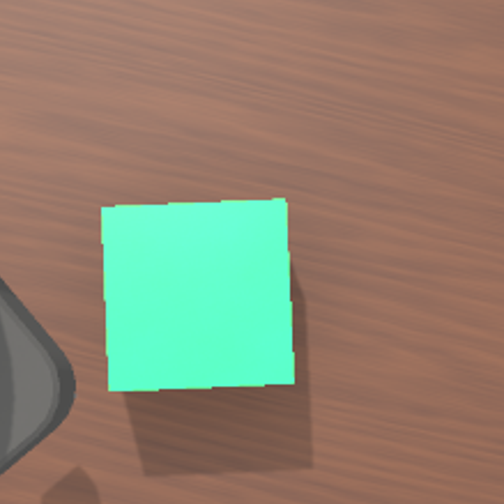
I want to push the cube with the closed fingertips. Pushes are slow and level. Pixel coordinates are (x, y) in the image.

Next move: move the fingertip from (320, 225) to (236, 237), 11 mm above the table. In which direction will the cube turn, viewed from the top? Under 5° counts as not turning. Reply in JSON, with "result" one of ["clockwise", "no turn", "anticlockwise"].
{"result": "anticlockwise"}

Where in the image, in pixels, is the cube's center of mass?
(198, 300)

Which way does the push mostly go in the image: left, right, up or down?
left
